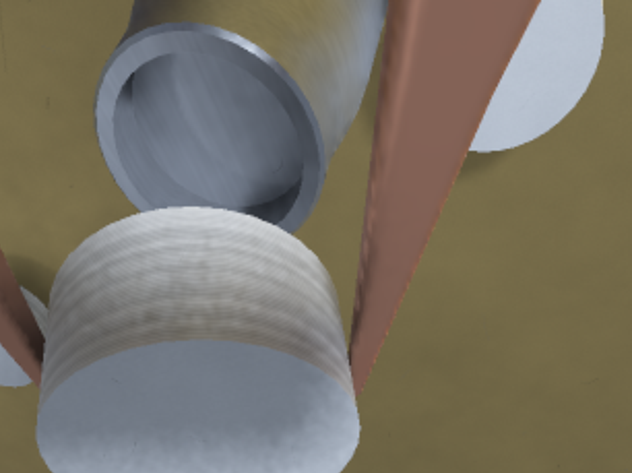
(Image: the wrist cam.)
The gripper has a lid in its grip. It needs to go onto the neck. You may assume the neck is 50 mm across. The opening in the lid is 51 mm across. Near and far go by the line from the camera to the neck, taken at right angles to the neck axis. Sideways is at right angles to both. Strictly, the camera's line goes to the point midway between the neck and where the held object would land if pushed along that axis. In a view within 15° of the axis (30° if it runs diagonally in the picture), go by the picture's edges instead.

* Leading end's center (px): (198, 327)
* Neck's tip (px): (208, 157)
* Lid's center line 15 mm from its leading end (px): (201, 390)
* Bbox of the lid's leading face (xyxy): [49, 206, 338, 411]
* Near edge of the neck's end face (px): (246, 49)
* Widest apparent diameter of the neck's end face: 246 px
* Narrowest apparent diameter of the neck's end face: 193 px
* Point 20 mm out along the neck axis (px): (181, 217)
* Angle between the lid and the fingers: 88 deg
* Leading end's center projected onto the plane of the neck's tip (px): (247, 196)
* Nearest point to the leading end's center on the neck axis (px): (150, 288)
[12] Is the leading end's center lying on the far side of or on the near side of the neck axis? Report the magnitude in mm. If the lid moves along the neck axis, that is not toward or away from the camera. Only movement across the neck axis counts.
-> Far side, 4 mm
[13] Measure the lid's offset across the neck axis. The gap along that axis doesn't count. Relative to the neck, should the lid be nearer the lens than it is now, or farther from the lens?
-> Nearer
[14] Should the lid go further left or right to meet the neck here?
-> left
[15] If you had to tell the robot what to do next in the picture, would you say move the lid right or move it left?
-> I'd say move it left.
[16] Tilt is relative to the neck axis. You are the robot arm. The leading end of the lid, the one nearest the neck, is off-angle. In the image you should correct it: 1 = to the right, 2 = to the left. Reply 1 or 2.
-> 1
